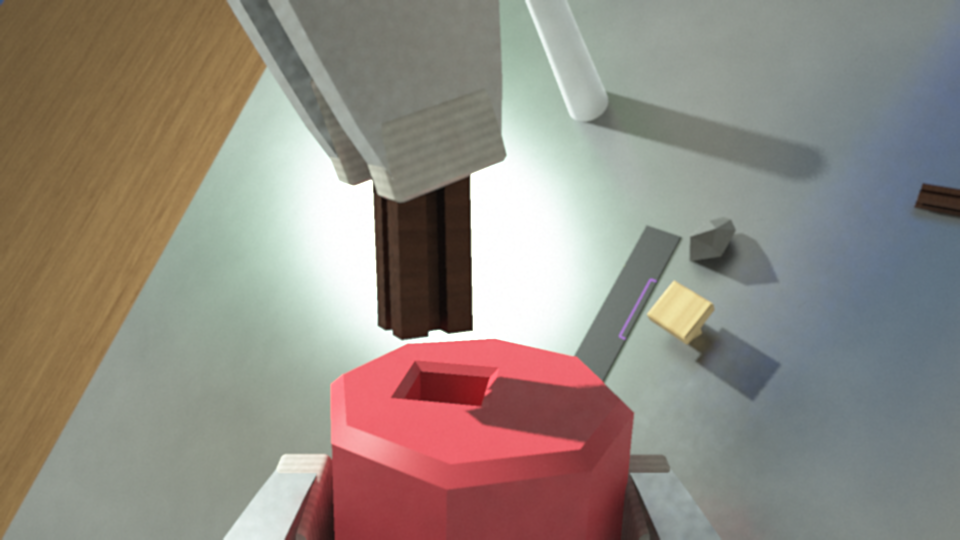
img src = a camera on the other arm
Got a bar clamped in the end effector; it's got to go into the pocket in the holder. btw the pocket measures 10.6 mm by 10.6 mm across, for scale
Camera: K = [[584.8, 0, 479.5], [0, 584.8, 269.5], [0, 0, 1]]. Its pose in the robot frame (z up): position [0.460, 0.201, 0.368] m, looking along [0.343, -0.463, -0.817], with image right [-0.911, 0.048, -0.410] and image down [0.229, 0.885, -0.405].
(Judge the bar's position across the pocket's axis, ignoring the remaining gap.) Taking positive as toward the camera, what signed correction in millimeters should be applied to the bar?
-0.9 mm
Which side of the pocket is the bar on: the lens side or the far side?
the lens side
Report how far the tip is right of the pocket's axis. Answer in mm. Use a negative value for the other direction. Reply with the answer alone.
-3.4
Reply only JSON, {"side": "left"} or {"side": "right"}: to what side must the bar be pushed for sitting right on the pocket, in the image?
{"side": "right"}
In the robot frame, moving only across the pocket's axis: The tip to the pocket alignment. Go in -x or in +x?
-x
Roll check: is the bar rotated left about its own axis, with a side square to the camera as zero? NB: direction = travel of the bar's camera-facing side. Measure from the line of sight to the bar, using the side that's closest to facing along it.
No
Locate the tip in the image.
(424, 328)
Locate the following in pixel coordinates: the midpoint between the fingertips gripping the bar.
(414, 172)
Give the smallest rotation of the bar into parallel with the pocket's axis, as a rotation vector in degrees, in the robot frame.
[-6, -1, -5]
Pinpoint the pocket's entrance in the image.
(448, 381)
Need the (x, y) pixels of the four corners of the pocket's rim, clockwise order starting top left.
(420, 363), (490, 369), (480, 402), (401, 395)
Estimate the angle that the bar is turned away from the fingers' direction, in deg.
21
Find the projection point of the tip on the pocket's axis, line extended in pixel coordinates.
(449, 326)
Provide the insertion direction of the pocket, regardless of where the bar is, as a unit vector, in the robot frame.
[0.33, 0.75, -0.58]
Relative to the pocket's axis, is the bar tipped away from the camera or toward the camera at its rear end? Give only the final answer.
Away
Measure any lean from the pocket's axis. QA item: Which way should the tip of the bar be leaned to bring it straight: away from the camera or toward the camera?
The tip should be leaned 7° away from the camera.
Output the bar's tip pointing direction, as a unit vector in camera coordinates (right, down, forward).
[0.02, 0.99, 0.12]
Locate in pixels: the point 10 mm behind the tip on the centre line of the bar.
(422, 255)
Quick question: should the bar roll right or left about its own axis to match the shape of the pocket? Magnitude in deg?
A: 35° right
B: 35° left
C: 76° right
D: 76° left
B
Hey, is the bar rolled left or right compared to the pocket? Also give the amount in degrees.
35° right
